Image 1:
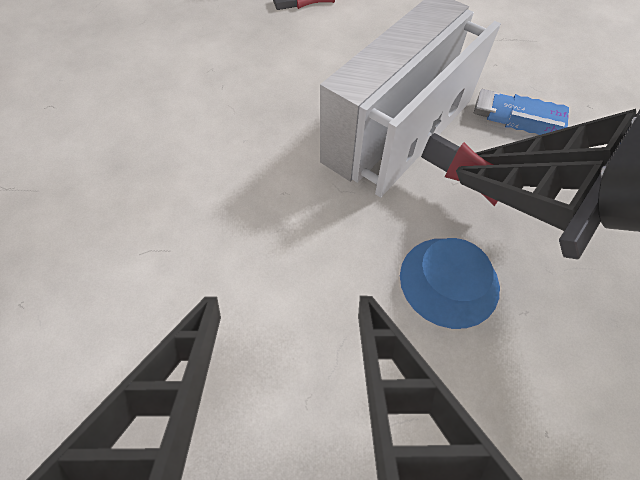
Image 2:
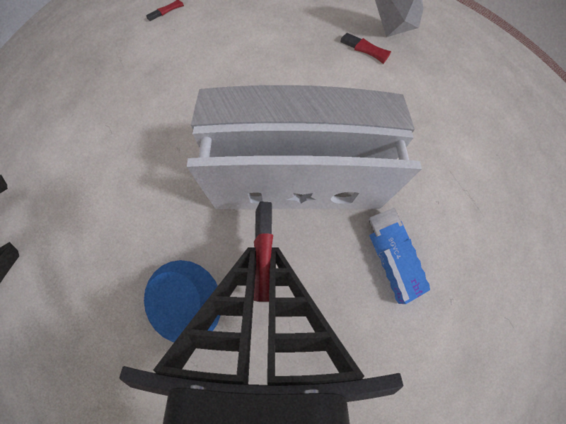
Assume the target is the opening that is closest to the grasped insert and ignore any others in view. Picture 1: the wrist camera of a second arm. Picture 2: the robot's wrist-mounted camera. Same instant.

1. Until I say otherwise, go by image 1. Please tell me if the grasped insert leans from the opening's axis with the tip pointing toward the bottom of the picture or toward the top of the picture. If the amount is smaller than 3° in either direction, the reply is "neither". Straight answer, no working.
neither
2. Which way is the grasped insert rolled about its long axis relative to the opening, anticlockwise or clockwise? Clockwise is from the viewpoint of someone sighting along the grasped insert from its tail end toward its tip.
clockwise
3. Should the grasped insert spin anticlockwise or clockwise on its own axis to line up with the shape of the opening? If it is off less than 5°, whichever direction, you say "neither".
anticlockwise
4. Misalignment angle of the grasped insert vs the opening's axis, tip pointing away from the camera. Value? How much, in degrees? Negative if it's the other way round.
0
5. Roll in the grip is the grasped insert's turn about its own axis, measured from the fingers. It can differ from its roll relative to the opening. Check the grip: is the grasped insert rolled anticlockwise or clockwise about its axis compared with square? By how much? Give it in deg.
14° clockwise
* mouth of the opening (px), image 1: (411, 149)
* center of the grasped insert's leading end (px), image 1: (427, 145)
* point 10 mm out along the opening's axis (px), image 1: (426, 158)
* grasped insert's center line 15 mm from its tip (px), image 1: (450, 158)
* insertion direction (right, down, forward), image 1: [-0.77, -0.55, 0.32]
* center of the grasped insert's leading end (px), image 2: (263, 206)
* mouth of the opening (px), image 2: (255, 198)
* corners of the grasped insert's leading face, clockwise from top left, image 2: (259, 201), (271, 202), (266, 210), (255, 209)
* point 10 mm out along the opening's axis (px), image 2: (255, 215)
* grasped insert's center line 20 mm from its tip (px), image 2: (262, 243)
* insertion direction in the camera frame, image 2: [-0.01, -0.95, 0.31]
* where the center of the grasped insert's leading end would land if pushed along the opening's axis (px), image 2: (263, 195)
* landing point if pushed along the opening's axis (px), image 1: (418, 139)
